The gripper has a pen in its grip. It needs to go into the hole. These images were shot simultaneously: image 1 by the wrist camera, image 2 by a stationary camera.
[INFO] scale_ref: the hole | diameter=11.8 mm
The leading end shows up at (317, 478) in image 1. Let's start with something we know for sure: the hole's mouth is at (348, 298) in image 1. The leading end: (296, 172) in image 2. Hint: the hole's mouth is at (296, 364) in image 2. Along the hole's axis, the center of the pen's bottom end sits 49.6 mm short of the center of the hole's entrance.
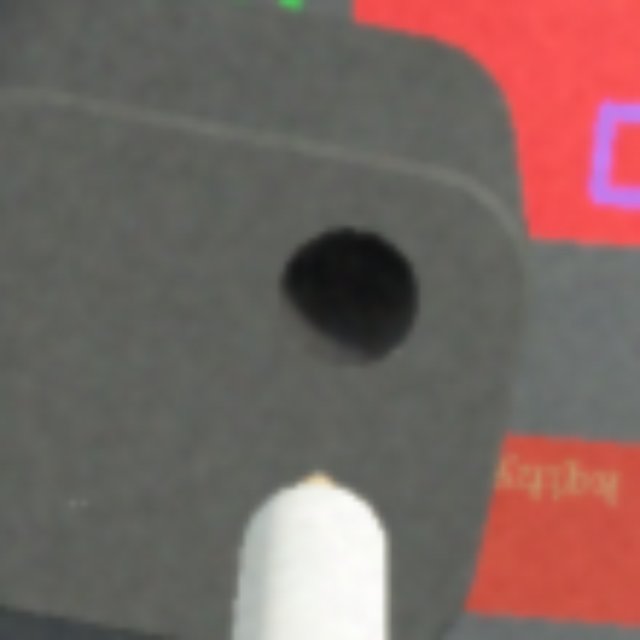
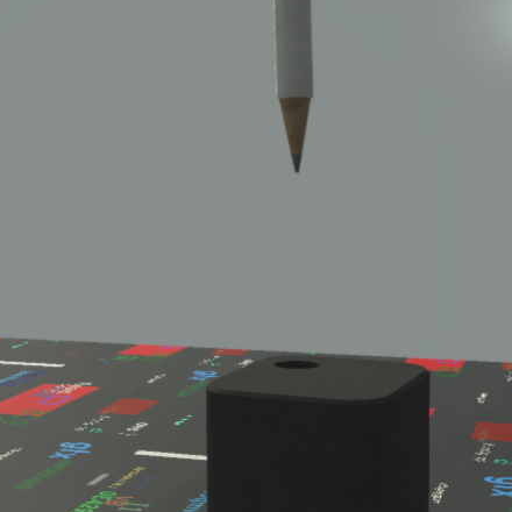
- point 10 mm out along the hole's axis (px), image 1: (346, 329)
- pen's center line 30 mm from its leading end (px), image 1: (310, 603)
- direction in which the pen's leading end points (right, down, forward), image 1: [0.00, -0.38, 0.93]
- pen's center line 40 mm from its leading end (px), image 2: (292, 14)
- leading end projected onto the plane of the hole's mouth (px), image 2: (297, 365)
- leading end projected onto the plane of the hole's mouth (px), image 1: (329, 302)
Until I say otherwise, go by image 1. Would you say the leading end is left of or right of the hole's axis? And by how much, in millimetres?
left, 1.6 mm
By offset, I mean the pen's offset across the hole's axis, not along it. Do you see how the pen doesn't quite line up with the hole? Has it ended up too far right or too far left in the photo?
It's ended up too far left.
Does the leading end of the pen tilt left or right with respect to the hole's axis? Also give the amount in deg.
0 degrees
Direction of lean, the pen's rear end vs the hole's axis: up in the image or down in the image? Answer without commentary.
up
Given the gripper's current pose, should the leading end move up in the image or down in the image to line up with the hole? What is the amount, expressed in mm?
up, 0.4 mm
